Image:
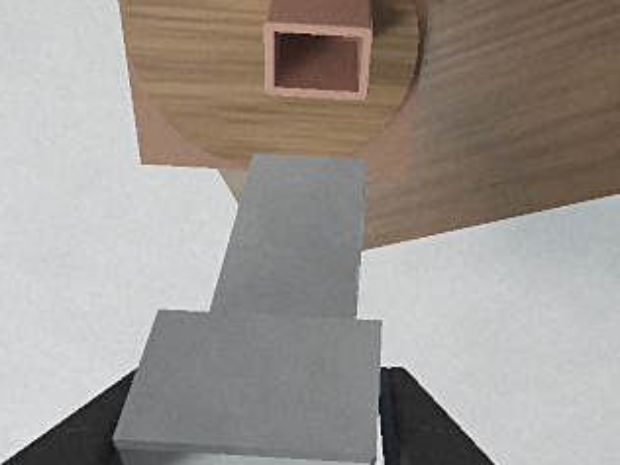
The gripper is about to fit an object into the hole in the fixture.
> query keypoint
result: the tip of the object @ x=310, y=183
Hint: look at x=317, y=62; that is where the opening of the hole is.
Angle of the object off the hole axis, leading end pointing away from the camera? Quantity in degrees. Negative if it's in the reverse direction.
-2
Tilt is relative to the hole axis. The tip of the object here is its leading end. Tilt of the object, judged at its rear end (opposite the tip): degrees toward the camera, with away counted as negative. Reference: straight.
-2°
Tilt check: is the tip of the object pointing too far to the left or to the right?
right
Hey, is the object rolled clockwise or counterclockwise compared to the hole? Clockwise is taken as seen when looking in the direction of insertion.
counterclockwise
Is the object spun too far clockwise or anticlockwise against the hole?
anticlockwise
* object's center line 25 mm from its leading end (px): x=301, y=240
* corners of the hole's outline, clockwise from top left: x=273, y=31, x=363, y=37, x=358, y=92, x=273, y=87
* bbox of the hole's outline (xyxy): [273, 31, 363, 92]
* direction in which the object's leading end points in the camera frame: [0.07, -0.70, 0.71]
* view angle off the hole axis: 24°
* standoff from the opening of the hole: 79 mm
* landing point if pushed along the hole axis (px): x=318, y=62
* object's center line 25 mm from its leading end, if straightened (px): x=307, y=237
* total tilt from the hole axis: 4°
